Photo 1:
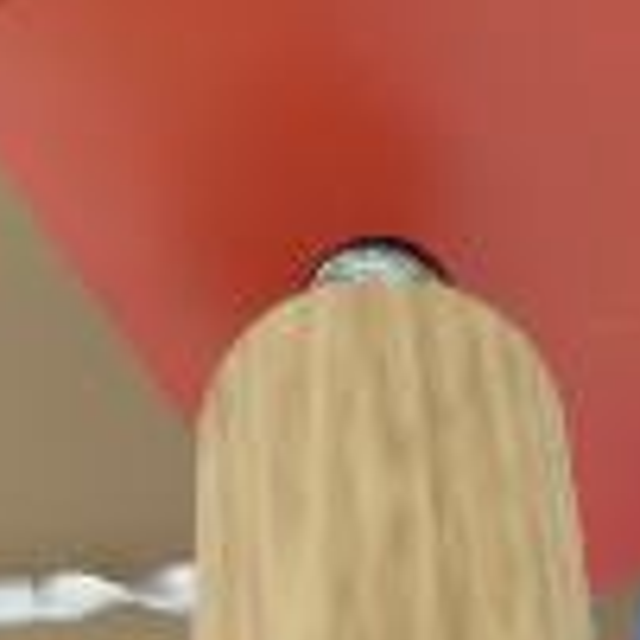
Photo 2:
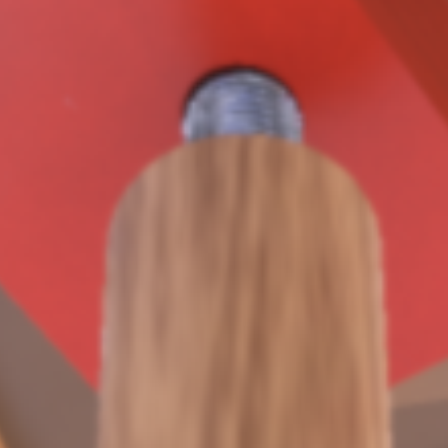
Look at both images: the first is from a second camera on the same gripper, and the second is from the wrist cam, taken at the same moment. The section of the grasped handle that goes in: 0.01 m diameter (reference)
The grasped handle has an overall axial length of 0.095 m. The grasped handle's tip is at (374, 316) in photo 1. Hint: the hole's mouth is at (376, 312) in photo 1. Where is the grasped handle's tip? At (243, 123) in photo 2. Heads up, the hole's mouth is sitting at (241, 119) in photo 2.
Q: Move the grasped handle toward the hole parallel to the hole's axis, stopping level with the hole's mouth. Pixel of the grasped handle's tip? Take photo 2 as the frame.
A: (244, 119)
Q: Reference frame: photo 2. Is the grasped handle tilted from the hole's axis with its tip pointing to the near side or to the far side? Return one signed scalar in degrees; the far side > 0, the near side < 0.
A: 1.3
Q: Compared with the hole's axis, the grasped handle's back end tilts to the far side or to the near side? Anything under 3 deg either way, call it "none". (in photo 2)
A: none
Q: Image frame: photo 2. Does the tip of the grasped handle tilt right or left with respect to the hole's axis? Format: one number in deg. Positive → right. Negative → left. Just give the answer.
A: -6.3
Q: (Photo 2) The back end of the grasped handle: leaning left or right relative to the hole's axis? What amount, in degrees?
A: right, 6.3 deg
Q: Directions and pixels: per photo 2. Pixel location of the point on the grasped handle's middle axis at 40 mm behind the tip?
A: (243, 404)
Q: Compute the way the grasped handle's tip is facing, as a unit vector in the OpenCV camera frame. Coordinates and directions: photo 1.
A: [0.04, -0.41, 0.91]
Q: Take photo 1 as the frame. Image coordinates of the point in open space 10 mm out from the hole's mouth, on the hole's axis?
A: (397, 374)
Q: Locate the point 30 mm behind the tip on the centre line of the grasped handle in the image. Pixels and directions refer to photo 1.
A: (384, 521)
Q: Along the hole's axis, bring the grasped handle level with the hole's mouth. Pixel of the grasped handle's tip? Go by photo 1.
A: (372, 312)
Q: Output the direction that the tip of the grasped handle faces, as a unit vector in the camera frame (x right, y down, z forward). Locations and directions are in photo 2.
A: [0.00, -0.62, 0.79]
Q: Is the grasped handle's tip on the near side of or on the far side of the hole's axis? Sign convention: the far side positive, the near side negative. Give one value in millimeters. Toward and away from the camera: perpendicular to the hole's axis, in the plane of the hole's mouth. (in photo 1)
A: -0.1
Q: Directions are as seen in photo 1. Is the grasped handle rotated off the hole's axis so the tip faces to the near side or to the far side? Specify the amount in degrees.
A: far side, 2.5 deg
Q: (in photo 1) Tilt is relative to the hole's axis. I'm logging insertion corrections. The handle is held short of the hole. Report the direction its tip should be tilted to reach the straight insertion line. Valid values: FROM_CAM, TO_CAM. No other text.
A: TO_CAM
